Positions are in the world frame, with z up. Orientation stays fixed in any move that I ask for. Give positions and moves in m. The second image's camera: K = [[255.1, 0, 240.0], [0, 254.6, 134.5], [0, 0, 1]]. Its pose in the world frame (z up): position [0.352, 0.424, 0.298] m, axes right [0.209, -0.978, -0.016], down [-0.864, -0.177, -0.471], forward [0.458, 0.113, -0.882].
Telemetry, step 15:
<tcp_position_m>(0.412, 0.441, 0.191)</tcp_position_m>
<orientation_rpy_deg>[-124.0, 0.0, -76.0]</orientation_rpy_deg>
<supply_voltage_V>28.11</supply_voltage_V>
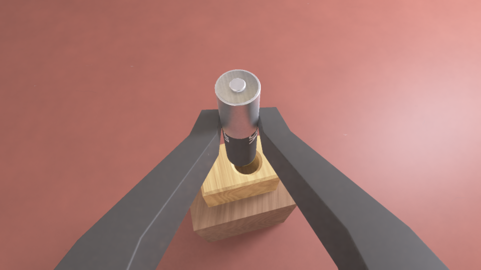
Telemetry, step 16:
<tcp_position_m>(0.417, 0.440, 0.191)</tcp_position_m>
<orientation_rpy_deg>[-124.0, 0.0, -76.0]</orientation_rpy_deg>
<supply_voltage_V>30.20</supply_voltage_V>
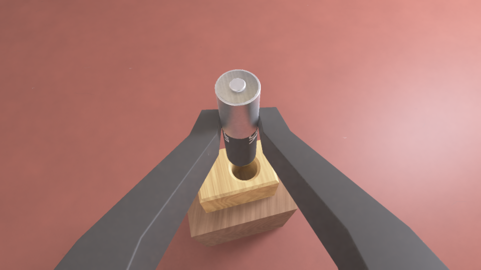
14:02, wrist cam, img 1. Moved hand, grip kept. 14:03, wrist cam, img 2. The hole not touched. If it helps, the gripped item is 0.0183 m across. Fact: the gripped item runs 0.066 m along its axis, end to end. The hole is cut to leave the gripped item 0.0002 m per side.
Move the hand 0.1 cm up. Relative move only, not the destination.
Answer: (0.000, 0.000, 0.001)
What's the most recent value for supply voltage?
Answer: 30.20 V
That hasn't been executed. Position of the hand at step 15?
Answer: (0.412, 0.441, 0.191)
